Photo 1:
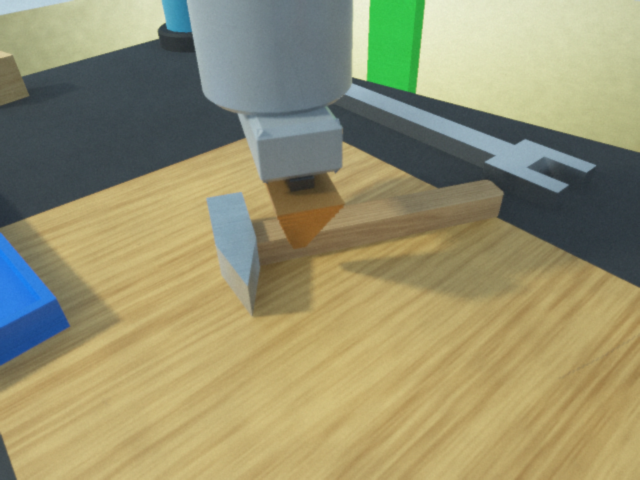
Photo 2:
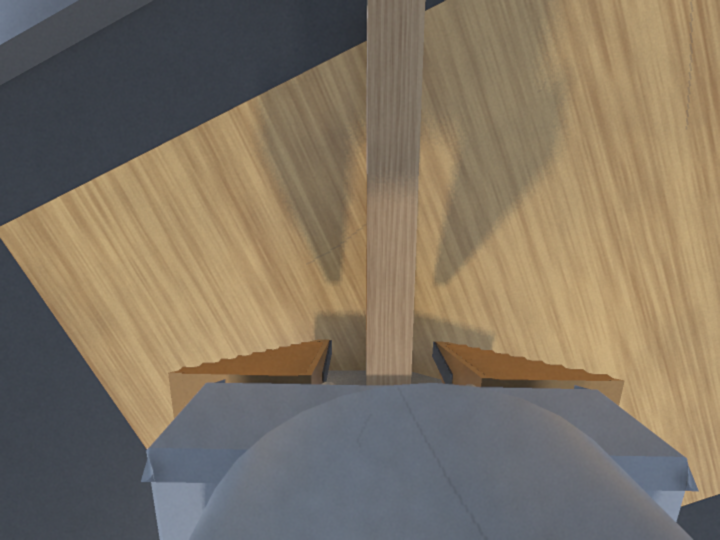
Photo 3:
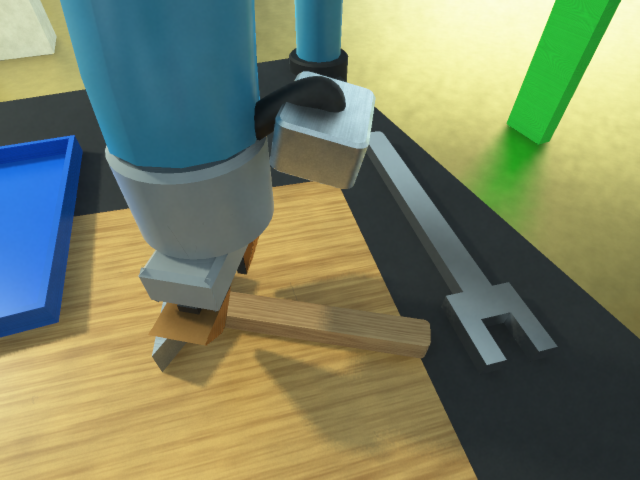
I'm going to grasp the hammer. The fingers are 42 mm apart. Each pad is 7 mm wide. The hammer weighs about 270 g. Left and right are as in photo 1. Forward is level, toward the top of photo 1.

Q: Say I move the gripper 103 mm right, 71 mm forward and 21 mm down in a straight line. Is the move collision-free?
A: No.
